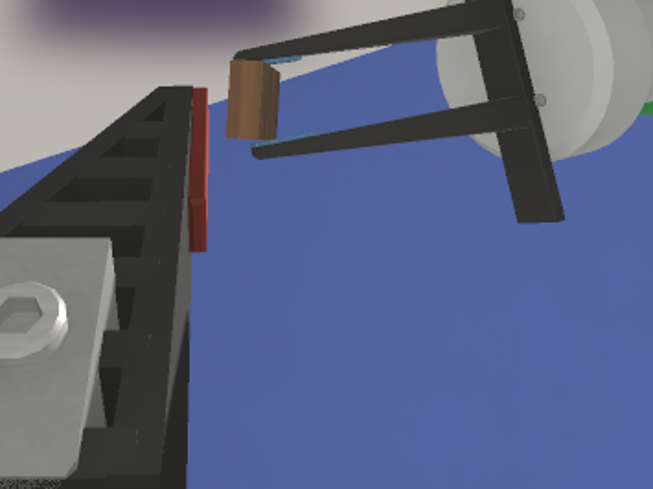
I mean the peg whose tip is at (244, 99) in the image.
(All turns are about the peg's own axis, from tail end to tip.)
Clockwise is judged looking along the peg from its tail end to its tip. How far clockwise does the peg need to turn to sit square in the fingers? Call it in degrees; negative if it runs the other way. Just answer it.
15
